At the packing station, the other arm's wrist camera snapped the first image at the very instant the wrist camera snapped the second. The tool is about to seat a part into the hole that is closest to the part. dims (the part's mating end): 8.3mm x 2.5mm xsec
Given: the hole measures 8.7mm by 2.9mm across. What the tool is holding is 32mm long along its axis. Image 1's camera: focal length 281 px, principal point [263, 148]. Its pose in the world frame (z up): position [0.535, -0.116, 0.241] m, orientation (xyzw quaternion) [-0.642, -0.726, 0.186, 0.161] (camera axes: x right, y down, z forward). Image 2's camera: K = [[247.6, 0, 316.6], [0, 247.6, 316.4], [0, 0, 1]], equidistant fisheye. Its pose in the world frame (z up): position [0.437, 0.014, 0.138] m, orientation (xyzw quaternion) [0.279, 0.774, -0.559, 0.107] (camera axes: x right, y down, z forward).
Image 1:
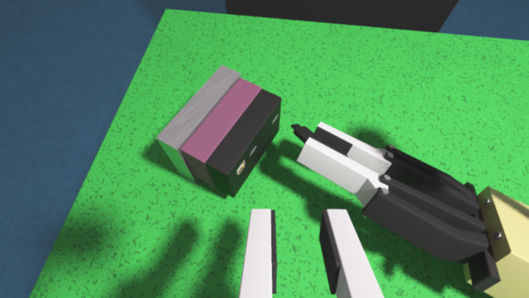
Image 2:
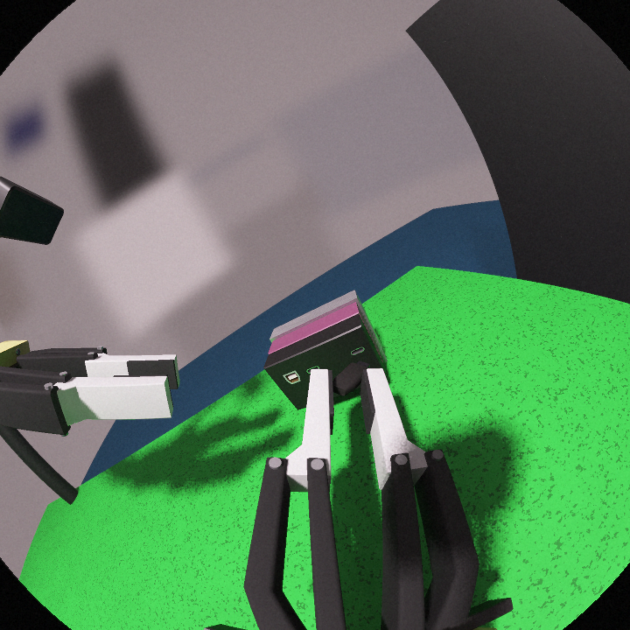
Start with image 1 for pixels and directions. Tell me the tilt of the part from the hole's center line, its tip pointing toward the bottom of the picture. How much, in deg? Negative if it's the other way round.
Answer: -12
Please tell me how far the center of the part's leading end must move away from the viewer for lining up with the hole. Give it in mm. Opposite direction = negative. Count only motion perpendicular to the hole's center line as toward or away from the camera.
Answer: -1
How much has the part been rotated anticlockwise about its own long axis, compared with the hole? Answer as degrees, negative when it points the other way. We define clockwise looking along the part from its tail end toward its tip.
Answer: -28
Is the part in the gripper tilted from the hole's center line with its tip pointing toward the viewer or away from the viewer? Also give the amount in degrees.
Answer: away, 30°
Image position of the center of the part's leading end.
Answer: [294, 125]
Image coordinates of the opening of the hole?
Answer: [275, 119]
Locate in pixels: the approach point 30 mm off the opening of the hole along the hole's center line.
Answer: [307, 135]
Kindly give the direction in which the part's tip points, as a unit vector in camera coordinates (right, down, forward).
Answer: [-0.50, -0.56, 0.66]
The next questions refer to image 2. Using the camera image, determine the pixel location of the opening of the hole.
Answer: [357, 351]
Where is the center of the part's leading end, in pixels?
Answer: [364, 363]
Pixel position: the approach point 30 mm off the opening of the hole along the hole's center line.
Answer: [362, 379]
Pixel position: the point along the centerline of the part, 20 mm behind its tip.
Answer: [348, 379]
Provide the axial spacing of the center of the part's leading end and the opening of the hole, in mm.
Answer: 17 mm
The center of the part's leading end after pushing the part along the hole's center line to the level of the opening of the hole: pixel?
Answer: [361, 349]
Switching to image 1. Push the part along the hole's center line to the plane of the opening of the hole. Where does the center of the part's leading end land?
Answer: [276, 116]
